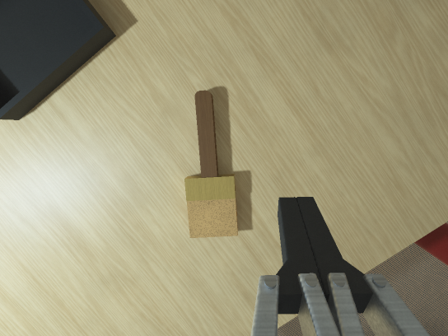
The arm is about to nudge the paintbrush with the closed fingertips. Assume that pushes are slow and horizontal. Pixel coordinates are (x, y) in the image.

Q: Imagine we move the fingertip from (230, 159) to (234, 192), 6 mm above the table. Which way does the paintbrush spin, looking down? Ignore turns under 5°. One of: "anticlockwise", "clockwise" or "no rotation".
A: clockwise
